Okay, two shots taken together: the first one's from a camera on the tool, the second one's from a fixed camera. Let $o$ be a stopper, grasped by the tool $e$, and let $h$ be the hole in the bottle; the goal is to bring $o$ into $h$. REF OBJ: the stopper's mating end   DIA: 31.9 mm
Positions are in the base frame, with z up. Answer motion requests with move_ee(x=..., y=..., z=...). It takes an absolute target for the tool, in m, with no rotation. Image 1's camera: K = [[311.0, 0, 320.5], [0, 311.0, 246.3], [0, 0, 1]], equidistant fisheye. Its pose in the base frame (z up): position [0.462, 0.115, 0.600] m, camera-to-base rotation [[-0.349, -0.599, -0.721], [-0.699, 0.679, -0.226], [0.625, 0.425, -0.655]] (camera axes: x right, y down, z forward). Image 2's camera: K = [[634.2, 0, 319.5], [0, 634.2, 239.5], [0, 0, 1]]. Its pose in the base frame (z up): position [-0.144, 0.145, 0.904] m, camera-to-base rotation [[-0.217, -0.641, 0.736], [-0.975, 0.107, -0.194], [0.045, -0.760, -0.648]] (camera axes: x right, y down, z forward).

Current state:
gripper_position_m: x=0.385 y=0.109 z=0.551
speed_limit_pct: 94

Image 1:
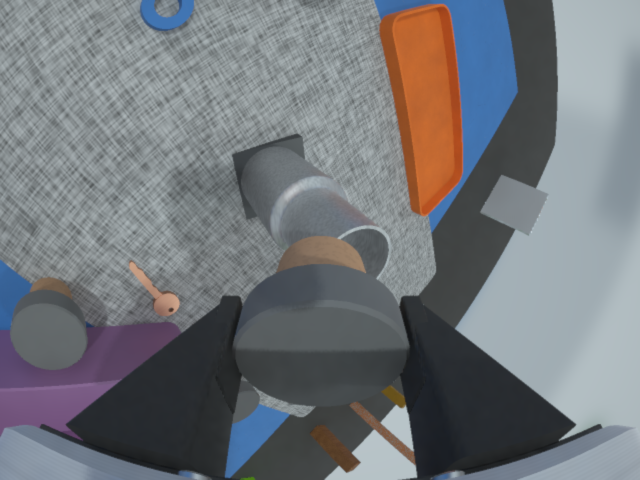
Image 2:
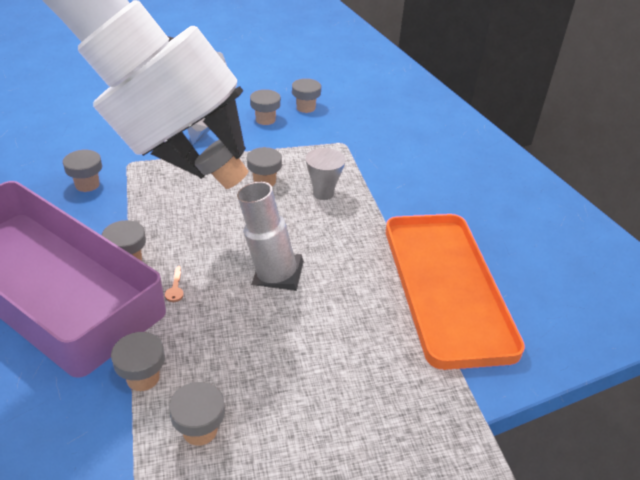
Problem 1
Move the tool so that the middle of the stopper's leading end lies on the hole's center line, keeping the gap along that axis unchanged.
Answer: move_ee(x=0.368, y=0.096, z=0.555)
